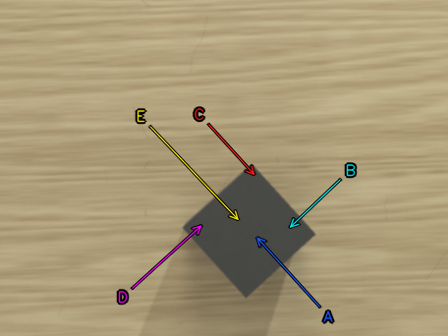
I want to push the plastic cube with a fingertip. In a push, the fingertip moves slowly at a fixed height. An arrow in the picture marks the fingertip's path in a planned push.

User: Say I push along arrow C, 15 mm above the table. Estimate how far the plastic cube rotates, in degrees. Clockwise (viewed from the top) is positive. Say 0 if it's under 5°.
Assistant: 21
